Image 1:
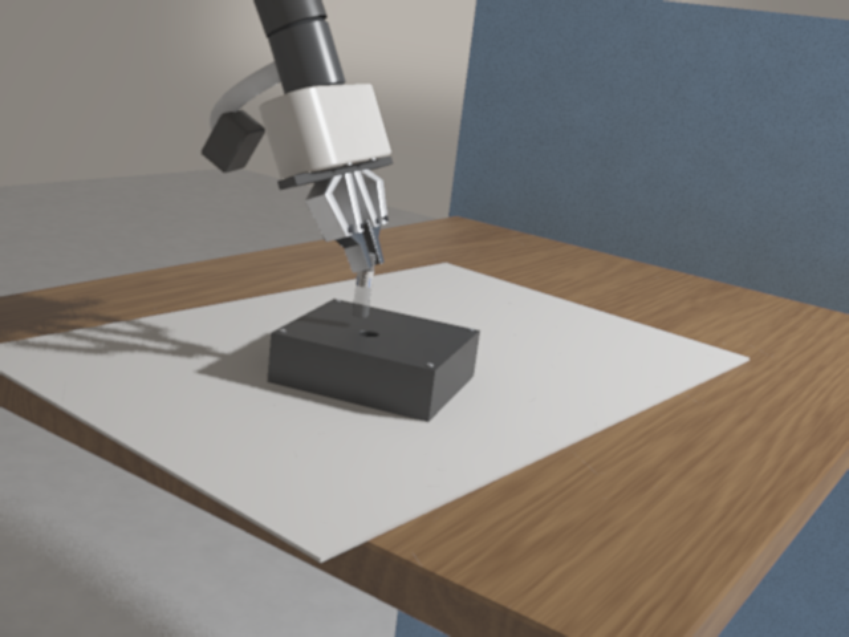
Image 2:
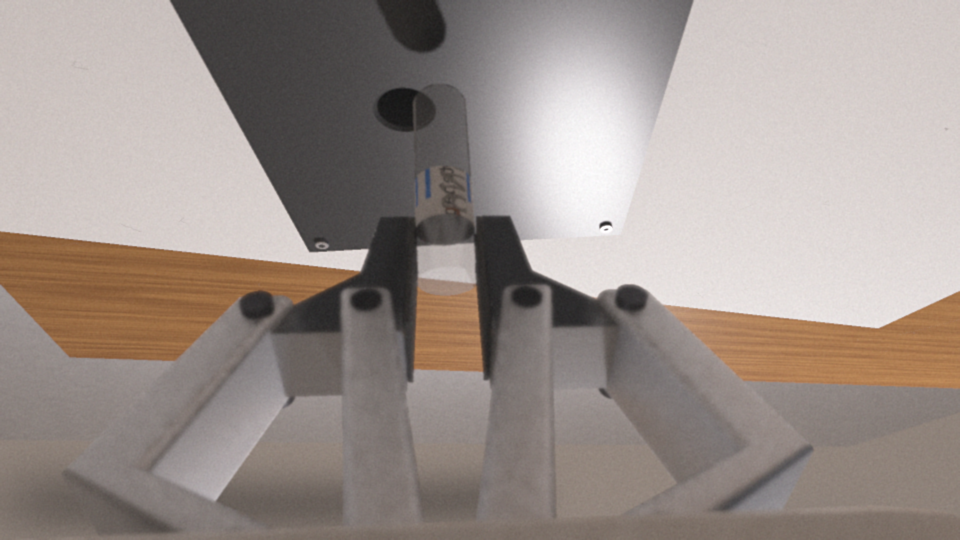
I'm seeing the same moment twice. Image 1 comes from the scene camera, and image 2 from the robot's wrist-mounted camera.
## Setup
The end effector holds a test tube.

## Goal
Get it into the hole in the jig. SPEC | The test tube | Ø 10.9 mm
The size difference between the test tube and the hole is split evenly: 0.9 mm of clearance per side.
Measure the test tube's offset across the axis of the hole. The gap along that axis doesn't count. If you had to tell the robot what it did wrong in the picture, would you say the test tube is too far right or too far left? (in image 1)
I'd say it's too far left.
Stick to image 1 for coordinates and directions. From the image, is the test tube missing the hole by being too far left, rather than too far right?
Yes
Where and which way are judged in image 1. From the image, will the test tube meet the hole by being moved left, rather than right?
No
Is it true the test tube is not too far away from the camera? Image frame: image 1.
No
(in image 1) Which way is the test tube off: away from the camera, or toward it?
away
